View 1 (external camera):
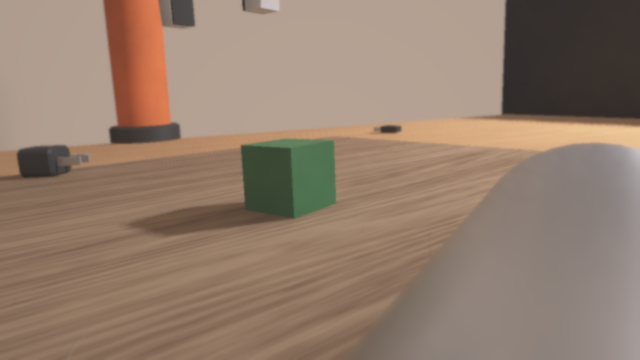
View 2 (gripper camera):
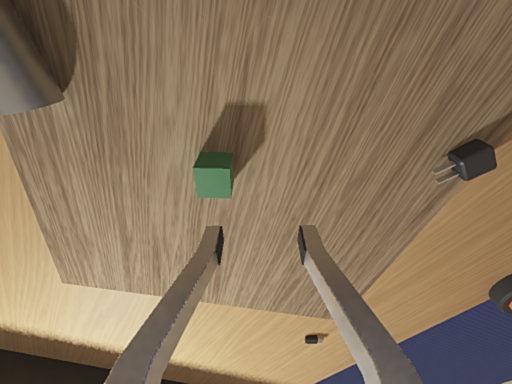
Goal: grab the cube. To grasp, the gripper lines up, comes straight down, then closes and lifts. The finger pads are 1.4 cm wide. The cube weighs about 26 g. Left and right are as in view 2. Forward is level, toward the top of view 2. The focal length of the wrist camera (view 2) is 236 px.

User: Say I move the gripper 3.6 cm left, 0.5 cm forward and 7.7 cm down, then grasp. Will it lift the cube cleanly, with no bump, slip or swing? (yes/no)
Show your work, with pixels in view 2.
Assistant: Open fingertips: [193, 168] and [247, 167]
Their height above the table: 1.3 cm
Way in: clear.
The fingers overlap it by 1.7 cm from their tips.
Width at the pads: 3.1 cm
Once gripped, the pads press on it head-on.
Weight: about 26 g
Center of mass: [215, 174], 0.6 cm horizontally from the middle of where it's gripped
The pads can hold that.
Answer: yes
